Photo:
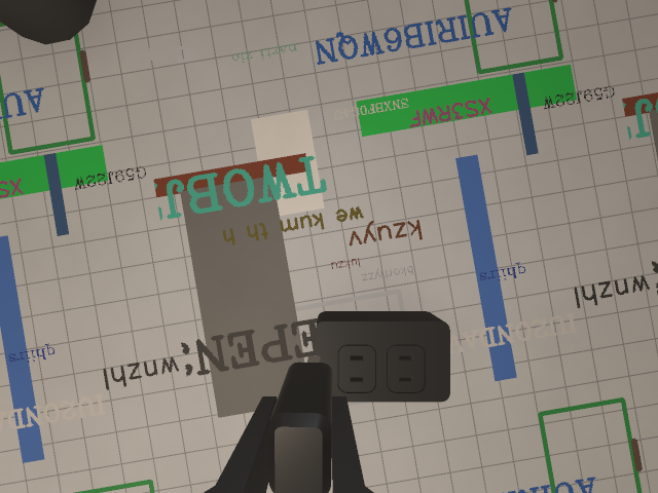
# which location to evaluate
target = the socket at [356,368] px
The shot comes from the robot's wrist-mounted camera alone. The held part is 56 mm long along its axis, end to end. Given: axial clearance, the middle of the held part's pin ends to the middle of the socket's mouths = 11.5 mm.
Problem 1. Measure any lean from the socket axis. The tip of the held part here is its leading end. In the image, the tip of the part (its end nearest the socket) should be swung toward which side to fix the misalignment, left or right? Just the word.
left
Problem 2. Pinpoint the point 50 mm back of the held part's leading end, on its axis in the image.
(301, 448)
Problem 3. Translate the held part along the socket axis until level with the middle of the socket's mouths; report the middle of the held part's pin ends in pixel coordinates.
(315, 358)
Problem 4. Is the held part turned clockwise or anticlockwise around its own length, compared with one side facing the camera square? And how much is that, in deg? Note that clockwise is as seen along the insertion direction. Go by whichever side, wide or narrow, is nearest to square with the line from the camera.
Anticlockwise, 10°
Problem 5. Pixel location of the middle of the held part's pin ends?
(314, 368)
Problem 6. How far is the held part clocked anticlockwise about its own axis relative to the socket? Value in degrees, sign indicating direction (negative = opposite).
0
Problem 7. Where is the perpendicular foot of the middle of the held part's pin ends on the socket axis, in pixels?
(359, 379)
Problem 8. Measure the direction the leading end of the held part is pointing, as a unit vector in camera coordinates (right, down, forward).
[0.03, -0.05, 1.00]
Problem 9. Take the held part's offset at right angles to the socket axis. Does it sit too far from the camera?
No.
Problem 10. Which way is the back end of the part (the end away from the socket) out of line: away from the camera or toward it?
Away from the camera
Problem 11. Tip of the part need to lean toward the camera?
No
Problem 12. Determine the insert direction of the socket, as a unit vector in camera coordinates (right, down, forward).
[0.00, 0.01, 1.00]
